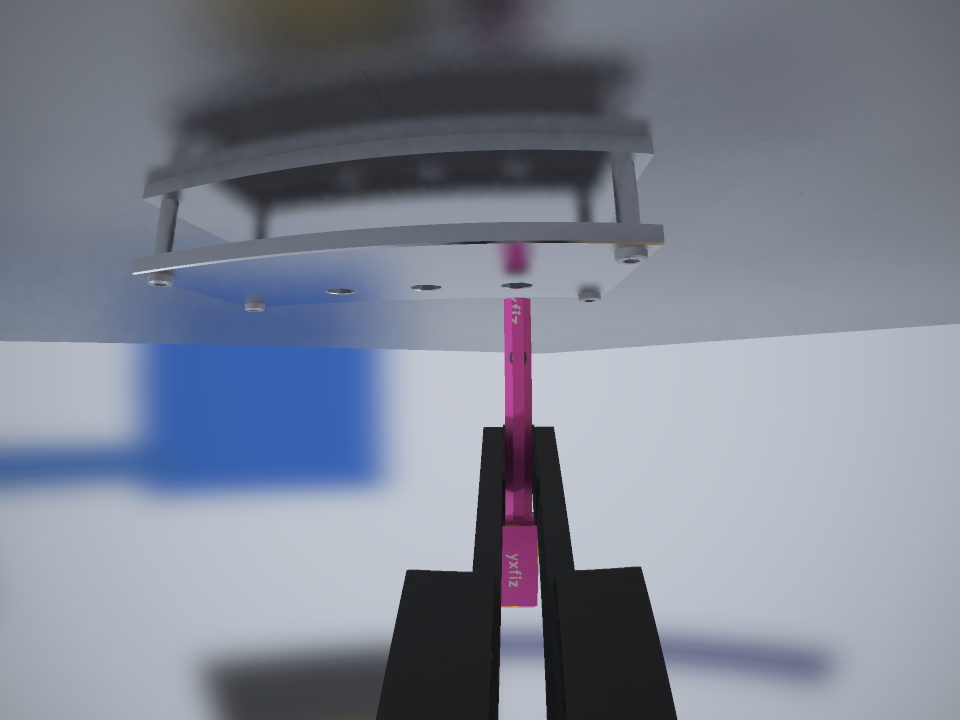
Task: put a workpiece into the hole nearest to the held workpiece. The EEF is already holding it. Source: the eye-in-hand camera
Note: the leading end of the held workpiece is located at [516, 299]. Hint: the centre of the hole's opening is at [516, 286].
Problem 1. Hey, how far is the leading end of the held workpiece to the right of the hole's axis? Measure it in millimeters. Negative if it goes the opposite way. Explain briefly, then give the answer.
Tip at [516, 299], hole at [516, 286]
Gap along the axis ≈ 3.8 mm
Pushed straight in, it lands at [516, 286]
Its miss has a component of 0.0 px to the right
Scale that way ≈ 3.67 px/mm
Offset = 0.0 / 3.67 = 0.0 mm
Final answer: 0.0
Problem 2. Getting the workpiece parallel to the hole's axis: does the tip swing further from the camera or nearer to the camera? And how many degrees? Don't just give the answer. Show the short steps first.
If it were straight, the workpiece would be seen about 80° from end-on
It's seen about 80° from end-on
Its tail end leans 80 - 80 = 0°
Final answer: 0 degrees
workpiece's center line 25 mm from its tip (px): [518, 392]
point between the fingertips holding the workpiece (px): [518, 447]
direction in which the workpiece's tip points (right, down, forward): [-0.01, -1.00, 0.04]
